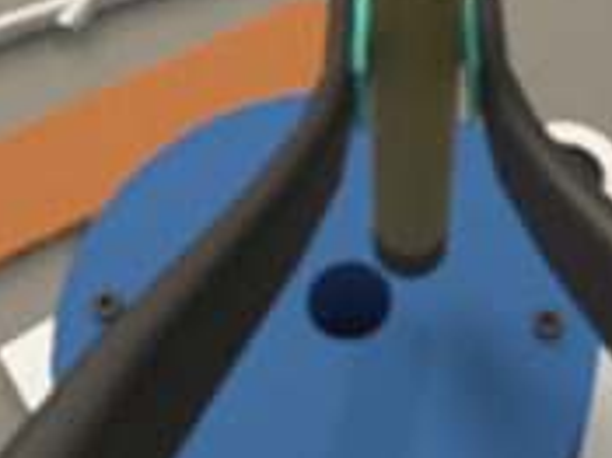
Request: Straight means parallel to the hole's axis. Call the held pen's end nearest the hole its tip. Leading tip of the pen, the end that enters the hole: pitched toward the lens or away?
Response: Away
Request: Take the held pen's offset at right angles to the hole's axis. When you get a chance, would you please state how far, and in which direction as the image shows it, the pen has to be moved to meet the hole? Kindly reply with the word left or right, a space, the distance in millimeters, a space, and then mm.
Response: left 9.4 mm
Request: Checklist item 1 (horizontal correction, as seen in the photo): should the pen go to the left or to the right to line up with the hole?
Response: Left
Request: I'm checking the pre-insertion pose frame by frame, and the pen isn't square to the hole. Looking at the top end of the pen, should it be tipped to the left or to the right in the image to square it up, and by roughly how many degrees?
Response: To the left, about 2°
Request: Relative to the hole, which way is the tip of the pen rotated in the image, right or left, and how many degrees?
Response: Left, 2 degrees
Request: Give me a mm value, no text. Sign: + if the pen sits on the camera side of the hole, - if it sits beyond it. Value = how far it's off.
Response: -2.5
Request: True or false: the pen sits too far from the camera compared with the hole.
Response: True
